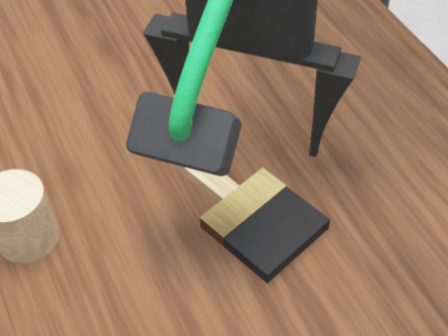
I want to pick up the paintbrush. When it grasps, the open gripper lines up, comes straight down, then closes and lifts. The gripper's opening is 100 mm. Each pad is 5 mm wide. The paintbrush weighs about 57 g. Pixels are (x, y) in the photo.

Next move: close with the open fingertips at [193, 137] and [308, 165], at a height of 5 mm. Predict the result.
The fingers miss it, and close on air.
